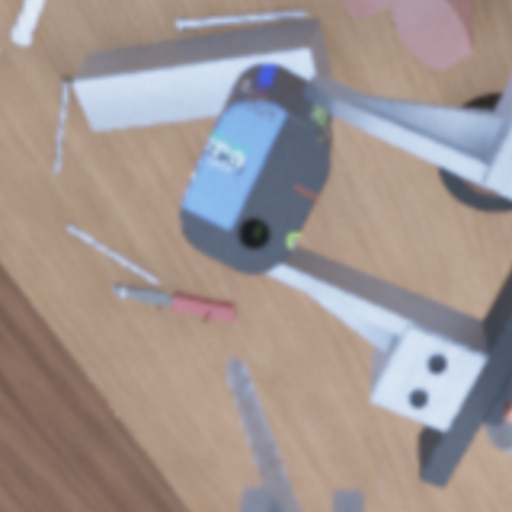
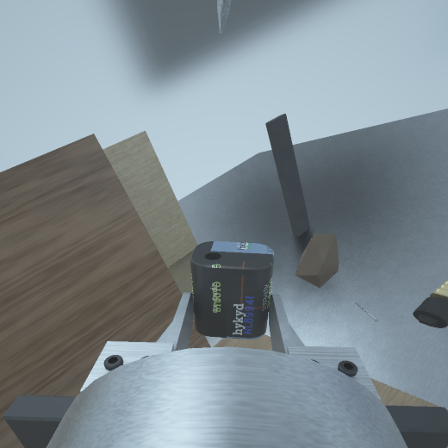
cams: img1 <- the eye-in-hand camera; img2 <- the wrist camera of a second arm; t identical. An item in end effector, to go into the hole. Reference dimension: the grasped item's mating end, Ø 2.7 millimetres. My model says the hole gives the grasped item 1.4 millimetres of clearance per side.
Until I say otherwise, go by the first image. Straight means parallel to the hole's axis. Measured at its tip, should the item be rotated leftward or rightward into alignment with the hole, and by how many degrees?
Rightward, 11°
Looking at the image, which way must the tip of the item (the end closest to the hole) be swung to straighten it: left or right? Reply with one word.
right
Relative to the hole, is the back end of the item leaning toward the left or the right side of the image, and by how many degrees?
Toward the right side, 11 degrees
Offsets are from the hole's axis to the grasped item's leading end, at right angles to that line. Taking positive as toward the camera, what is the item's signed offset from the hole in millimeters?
+3 mm
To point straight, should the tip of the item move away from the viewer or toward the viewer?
toward
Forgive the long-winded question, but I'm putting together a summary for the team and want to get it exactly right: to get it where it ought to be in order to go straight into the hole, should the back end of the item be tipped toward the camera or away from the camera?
Away
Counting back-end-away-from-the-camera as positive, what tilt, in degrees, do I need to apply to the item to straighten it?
8 degrees
